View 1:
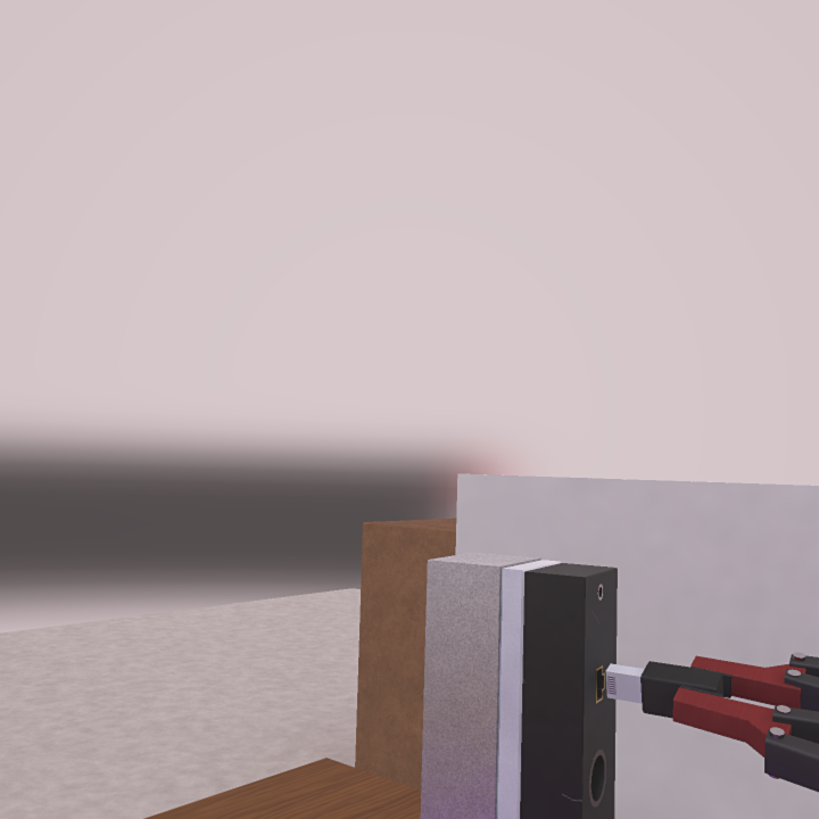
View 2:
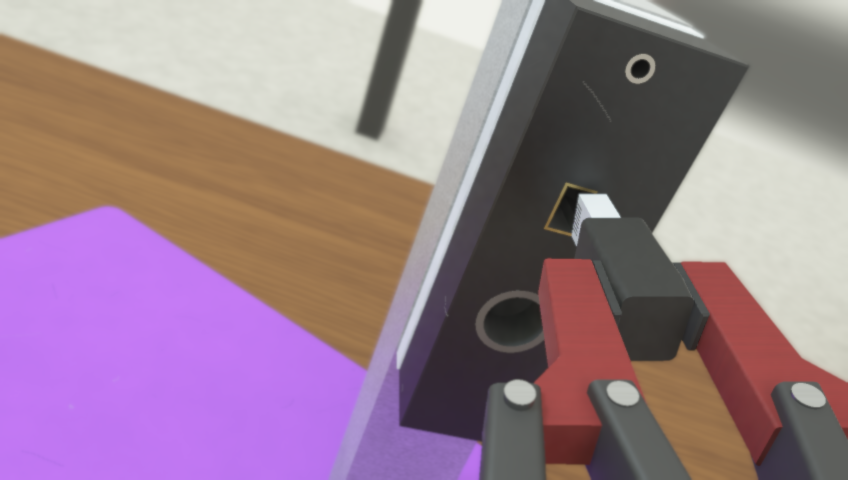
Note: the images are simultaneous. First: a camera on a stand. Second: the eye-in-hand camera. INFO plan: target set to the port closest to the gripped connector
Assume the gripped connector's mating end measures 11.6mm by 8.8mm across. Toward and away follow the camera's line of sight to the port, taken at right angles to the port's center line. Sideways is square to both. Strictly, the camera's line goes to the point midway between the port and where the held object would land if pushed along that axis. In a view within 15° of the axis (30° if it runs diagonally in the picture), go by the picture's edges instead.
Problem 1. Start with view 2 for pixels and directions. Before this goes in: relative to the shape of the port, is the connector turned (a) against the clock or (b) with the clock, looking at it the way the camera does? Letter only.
a
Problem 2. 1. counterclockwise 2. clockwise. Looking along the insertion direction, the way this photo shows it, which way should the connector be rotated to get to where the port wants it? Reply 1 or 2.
2
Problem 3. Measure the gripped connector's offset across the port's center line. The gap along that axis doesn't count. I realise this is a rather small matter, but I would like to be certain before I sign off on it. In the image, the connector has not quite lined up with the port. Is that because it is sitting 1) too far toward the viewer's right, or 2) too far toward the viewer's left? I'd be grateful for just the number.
1
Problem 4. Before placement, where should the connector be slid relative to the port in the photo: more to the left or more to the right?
It should be slid more to the left.
